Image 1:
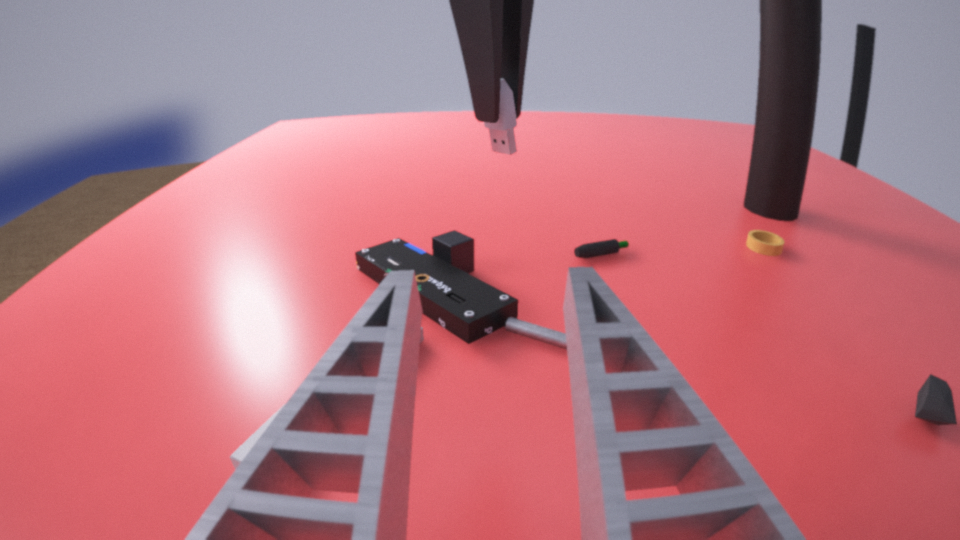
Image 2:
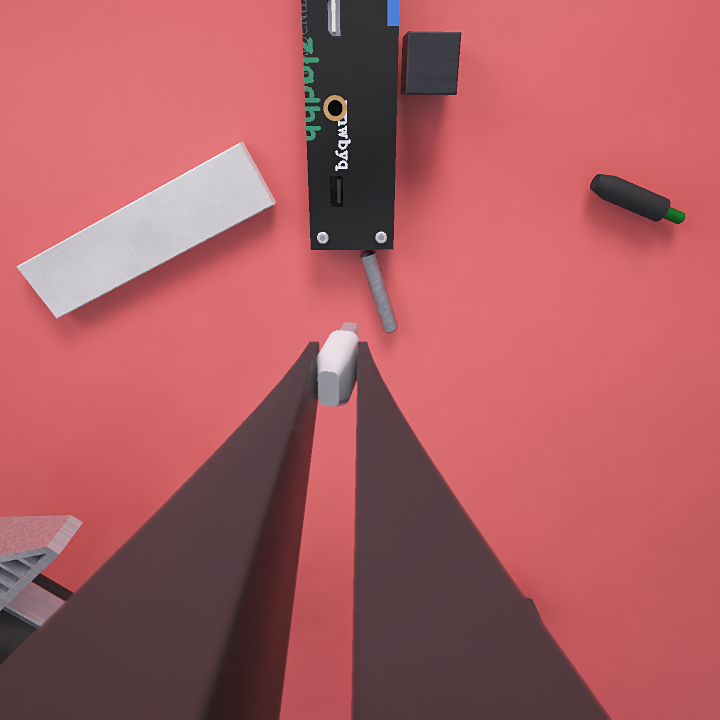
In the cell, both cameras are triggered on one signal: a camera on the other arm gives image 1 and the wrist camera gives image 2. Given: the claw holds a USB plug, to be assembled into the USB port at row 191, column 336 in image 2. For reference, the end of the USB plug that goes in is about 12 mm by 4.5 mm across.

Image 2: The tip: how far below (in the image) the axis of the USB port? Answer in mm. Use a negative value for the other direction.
31.4
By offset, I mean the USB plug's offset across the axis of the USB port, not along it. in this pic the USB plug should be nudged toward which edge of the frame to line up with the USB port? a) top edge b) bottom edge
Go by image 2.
a
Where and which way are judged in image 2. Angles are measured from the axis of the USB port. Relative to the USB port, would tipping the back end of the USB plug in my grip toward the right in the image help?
Yes
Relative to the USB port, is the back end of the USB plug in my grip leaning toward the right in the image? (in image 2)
No
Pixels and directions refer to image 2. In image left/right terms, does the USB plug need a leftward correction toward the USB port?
Yes
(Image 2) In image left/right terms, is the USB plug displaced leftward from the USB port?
No
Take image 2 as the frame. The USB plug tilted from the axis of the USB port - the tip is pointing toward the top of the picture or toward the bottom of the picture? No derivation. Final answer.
down
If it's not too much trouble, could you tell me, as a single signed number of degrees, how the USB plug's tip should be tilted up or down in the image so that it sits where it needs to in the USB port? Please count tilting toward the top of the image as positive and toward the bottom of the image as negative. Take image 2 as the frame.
+2°
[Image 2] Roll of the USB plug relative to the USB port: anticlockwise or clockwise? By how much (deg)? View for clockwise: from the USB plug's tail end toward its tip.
0 degrees
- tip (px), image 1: (504, 151)
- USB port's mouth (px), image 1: (455, 297)
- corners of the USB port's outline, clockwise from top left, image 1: (444, 295), (452, 292), (466, 300), (459, 303)
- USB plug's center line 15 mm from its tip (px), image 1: (499, 120)
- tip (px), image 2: (351, 341)
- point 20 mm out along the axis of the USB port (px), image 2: (335, 199)
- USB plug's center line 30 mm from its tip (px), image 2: (331, 383)
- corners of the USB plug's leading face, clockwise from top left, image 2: (343, 322), (358, 322), (358, 359), (344, 358)
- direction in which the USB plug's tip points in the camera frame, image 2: [0.16, -0.39, 0.91]
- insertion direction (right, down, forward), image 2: [-0.02, -0.42, 0.91]
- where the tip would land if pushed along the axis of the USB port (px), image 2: (350, 264)
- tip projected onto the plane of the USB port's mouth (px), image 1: (502, 316)
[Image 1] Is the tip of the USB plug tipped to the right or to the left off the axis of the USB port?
right
